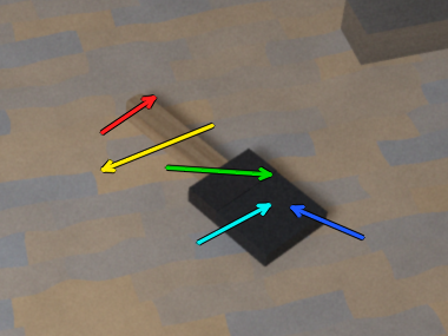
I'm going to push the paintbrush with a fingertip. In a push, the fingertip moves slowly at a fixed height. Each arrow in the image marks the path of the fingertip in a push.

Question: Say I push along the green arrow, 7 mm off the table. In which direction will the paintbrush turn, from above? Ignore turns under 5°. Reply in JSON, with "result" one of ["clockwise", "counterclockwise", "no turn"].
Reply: {"result": "clockwise"}
